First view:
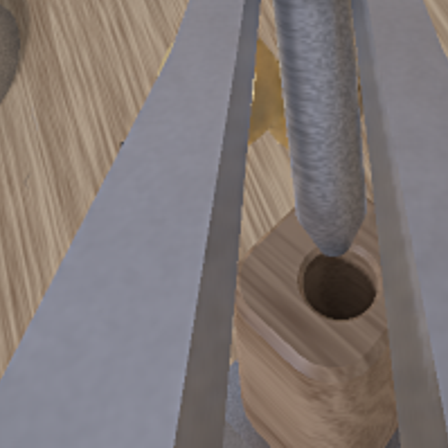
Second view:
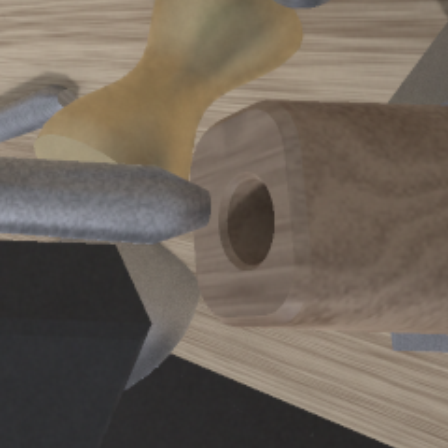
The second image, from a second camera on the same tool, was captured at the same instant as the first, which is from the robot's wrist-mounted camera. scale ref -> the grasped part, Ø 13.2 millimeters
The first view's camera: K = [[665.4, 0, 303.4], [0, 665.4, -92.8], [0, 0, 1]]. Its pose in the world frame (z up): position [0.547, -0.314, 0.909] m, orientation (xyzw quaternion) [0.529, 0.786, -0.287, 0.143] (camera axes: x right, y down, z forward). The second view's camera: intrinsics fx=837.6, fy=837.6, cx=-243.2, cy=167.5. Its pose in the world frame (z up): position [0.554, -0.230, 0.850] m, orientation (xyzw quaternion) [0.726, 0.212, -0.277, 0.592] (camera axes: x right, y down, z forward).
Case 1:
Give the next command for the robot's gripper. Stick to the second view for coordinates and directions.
Swing the grasped part's rear end 2° toward the bottom of the picture and 10° toward the viewer, pivoting on its tip. Shift the grasped part 2 mm toward the bottom of the picture and 4 mm toward the viewer. Then push it straight in.
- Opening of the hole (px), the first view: (340, 279)
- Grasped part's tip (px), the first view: (334, 243)
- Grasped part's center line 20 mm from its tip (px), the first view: (326, 154)
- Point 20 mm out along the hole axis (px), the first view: (341, 204)
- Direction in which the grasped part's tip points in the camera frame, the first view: [0.09, 0.95, 0.29]
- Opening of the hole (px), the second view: (244, 221)
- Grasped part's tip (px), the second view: (204, 208)
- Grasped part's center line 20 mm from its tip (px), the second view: (77, 199)
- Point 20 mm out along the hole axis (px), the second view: (119, 217)
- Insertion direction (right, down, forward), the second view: [1.00, 0.03, -0.02]
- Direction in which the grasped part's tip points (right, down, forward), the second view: [0.98, 0.06, -0.19]
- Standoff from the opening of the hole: 5 mm
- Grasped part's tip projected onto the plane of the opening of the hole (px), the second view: (232, 209)
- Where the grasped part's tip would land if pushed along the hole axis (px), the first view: (334, 259)
